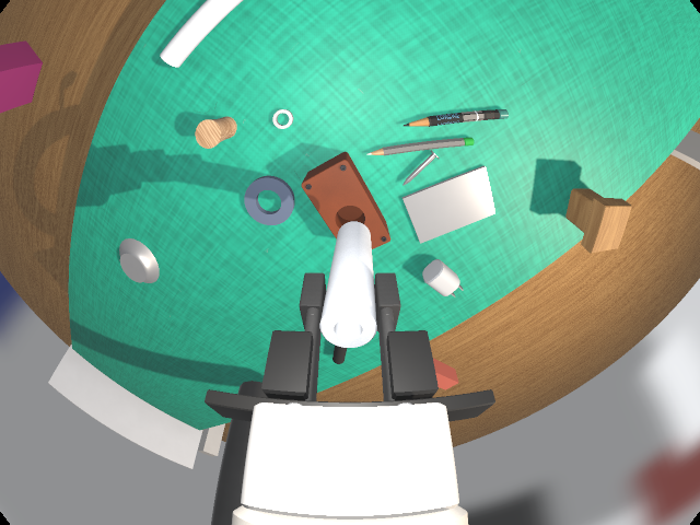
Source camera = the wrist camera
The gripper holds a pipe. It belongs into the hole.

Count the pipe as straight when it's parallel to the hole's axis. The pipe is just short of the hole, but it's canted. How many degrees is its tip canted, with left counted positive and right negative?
-2°
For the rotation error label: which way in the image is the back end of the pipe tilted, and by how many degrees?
Left, 2°
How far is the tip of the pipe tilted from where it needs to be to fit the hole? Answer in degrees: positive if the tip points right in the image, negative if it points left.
+2°
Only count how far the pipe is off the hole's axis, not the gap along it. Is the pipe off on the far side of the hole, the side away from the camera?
No
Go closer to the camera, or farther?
Farther.
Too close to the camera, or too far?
Too close.
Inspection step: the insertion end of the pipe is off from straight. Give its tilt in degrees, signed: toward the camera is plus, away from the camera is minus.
-6°
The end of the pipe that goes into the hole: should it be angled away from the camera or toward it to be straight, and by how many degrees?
Toward the camera, 6°
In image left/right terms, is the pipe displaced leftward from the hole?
No
